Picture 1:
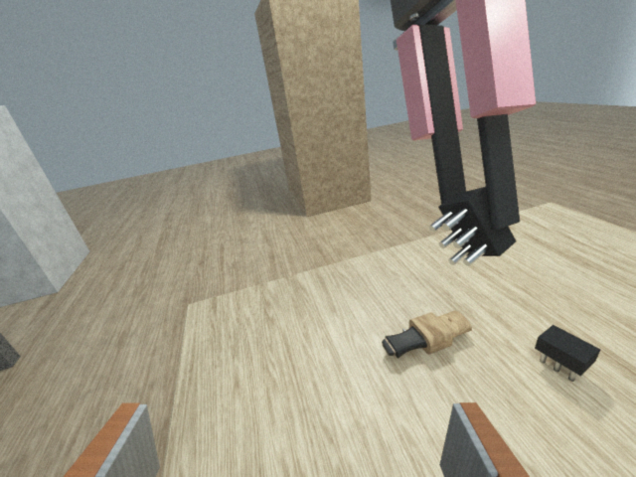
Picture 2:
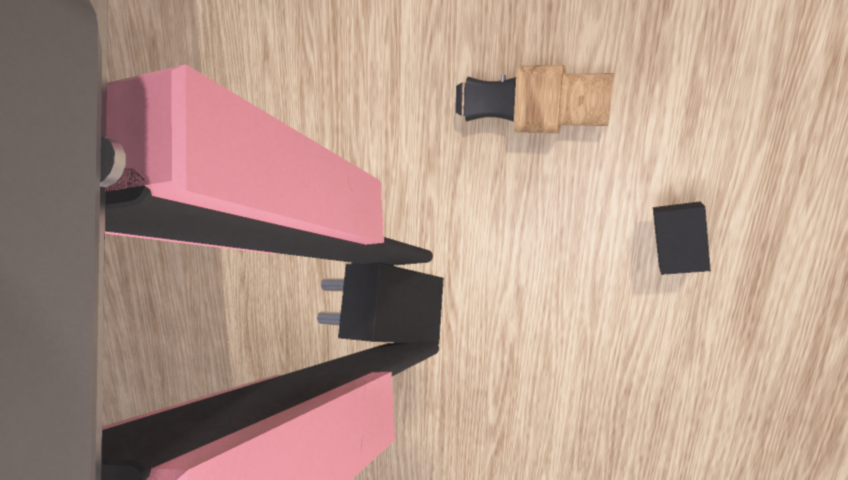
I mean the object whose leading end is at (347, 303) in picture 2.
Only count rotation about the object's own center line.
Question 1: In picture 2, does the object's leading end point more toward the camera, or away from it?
Away
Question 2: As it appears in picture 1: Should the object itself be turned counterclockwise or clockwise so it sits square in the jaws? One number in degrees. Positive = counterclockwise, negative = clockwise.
-8
